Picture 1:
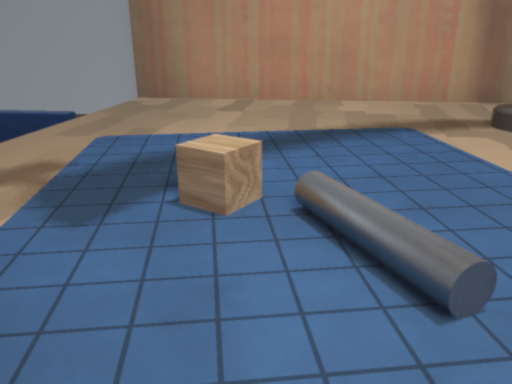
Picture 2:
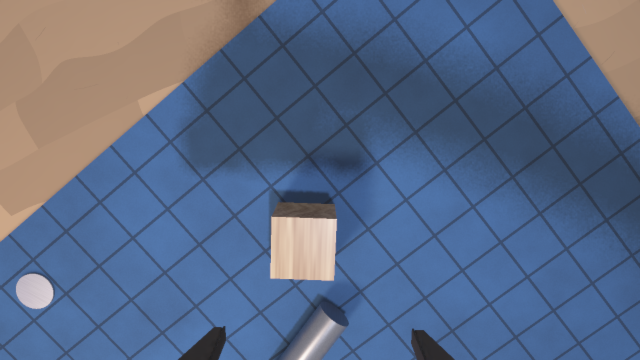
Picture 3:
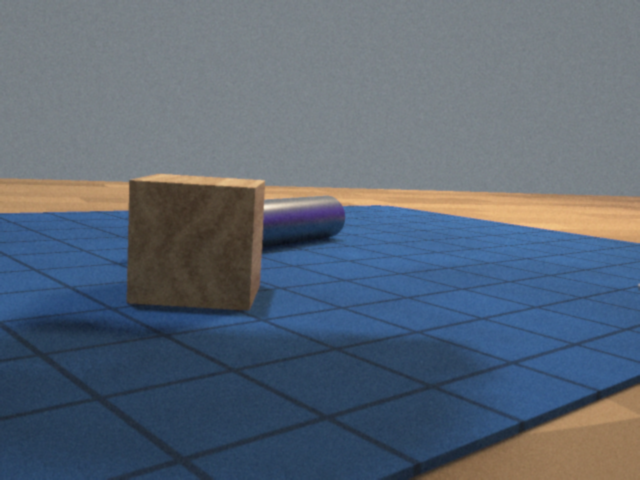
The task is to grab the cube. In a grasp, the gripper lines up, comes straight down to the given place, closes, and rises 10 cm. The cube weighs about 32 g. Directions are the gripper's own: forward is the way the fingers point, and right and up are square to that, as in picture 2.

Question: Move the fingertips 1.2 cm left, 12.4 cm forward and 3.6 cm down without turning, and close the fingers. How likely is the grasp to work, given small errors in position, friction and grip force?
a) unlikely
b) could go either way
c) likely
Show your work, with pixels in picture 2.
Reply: Open fingertips: [251, 282] and [348, 283]
Their height above the table: 2.3 cm
Way in: clear.
Between the pads: nothing. They close 0.6 cm to the side of it.
Answer: a
